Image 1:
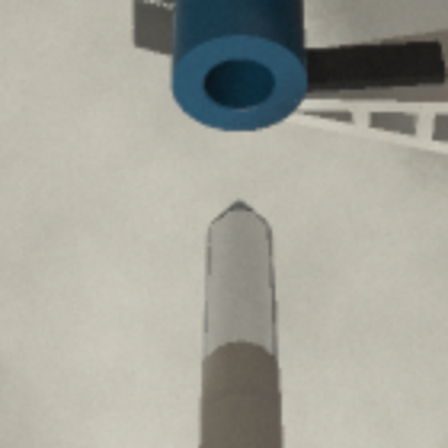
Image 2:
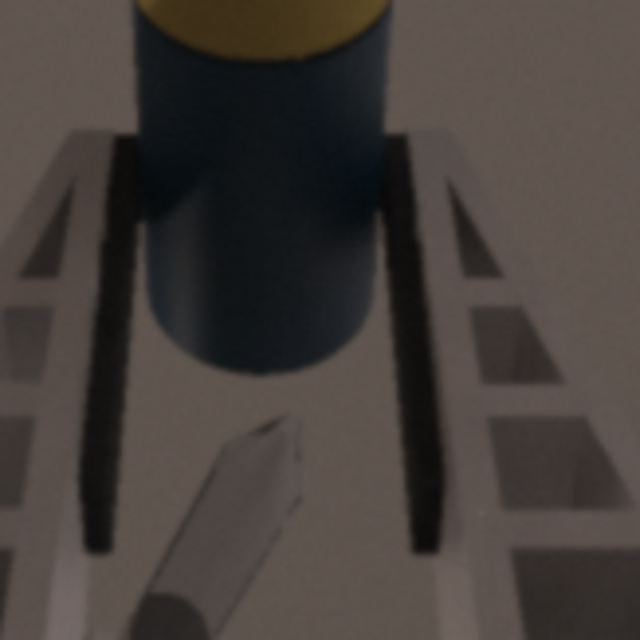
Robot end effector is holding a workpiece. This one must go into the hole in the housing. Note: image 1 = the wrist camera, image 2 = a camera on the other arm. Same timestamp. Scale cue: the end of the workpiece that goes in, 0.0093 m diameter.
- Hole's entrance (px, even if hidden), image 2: x=260, y=278
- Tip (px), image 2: x=289, y=425
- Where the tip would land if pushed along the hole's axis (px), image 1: x=238, y=99
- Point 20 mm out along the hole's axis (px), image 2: x=259, y=417
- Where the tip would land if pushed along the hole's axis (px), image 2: x=292, y=276
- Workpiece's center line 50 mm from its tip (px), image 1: x=241, y=438
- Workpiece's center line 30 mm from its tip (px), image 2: x=193, y=592
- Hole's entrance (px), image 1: x=239, y=85
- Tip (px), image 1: x=239, y=207
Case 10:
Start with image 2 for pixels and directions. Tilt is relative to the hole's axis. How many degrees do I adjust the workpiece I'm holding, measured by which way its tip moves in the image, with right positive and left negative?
-19°
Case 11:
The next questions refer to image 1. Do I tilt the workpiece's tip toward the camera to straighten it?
Yes.
